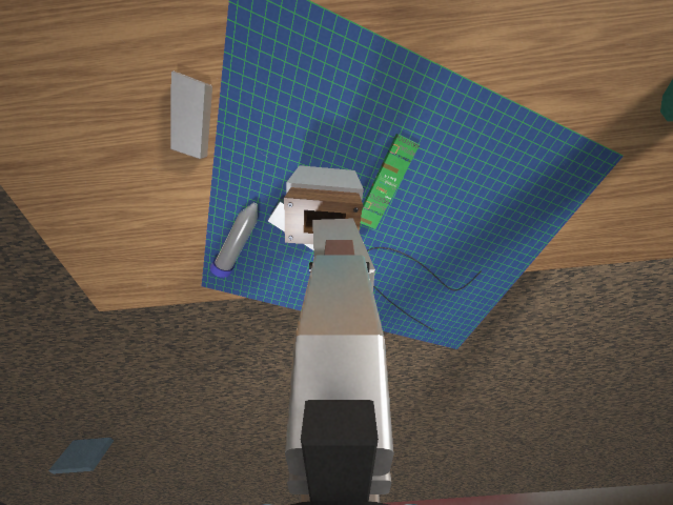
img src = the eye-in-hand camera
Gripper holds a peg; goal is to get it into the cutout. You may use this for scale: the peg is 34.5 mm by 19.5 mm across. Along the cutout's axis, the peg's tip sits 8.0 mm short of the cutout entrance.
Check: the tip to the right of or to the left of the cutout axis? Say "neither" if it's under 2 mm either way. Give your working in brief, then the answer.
Tip at [333, 229], cutout at [324, 223]
Gap along the axis ≈ 8.0 mm
Pushed straight in, it lands at [333, 225]
Its miss has a component of 8.8 px to the right
Scale that way ≈ 1.11 px/mm
Offset = 8.8 / 1.11 = 7.9 mm
Answer: Right
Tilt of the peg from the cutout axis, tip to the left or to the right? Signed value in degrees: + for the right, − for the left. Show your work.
Tip at [333, 229]
20 mm back along its center line: [335, 239]
If it were straight, that would be at [333, 238]
The difference has a component of 2.1 px to the right
At about 1.24 px/mm, that's 2.1 / 1.24 = 1.7 mm
Its back end leans asin(1.7 / 20) = 5° that way, so its tip points to the left
Answer: -5
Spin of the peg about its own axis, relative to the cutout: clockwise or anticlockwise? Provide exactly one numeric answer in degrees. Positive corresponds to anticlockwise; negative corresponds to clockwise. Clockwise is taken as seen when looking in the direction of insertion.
5
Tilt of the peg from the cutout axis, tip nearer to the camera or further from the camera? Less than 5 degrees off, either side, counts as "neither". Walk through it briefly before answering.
If it were straight, the peg would be seen about 23° from end-on
It's seen about 24° from end-on
Its back end leans 24 - 23 = 1° further from the camera, so its tip points nearer to the camera
Answer: neither
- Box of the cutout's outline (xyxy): [303, 209, 346, 235]
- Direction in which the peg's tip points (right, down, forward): [-0.11, -0.50, 0.86]
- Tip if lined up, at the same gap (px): [324, 226]
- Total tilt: 5 degrees
